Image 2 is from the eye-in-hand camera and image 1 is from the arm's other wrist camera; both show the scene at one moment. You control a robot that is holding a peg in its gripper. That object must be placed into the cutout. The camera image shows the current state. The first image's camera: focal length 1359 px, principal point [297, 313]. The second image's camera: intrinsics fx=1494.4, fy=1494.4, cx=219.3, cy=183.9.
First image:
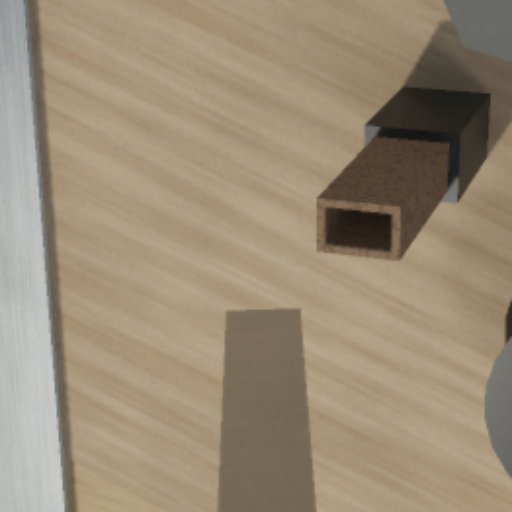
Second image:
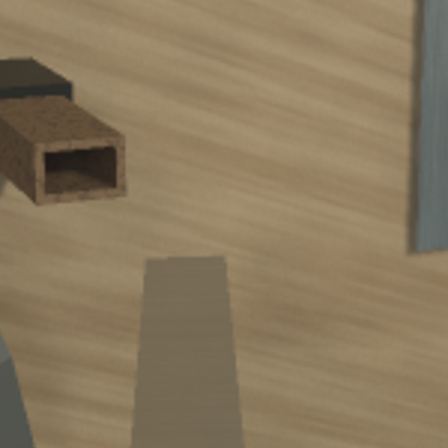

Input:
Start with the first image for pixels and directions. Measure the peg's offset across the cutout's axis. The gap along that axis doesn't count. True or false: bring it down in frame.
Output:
True
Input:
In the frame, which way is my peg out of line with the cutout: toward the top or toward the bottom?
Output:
top
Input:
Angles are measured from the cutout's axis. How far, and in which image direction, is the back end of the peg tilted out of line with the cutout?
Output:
20° to the right
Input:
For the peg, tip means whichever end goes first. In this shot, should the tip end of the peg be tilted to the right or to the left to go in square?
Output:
It should be tilted to the right.
